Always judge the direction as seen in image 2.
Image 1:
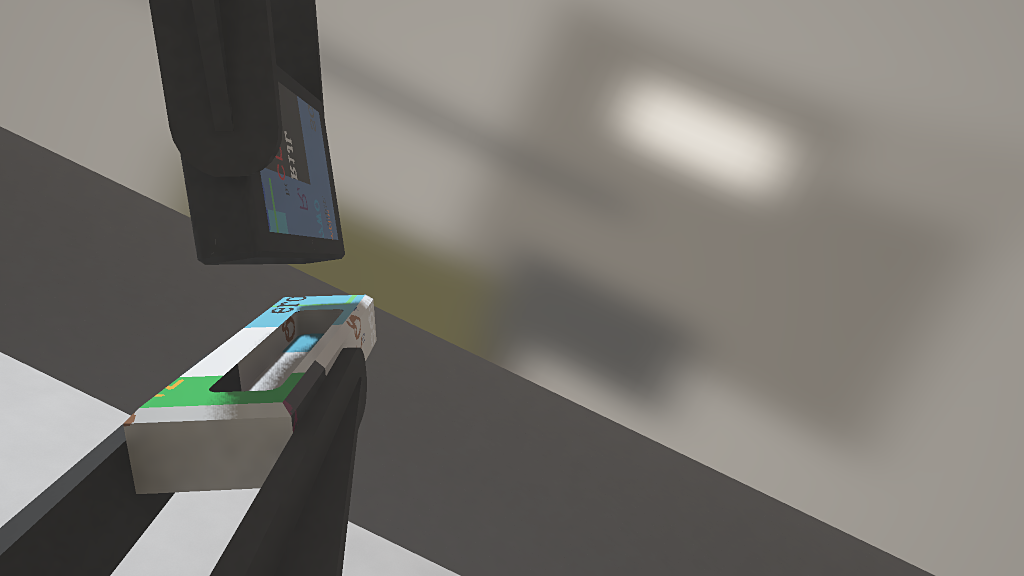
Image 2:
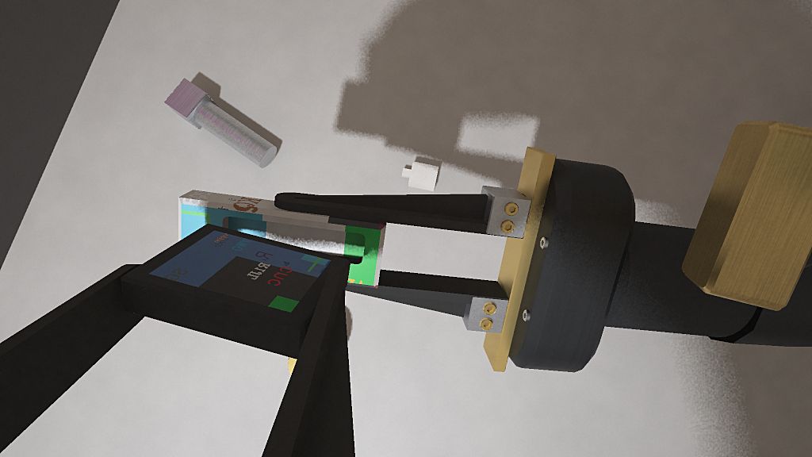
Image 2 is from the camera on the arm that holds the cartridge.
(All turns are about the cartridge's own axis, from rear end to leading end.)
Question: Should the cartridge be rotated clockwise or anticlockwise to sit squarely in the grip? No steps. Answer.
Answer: Anticlockwise
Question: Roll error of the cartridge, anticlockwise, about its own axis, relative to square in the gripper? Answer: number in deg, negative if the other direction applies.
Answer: -9
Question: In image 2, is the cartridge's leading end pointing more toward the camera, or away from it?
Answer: Away
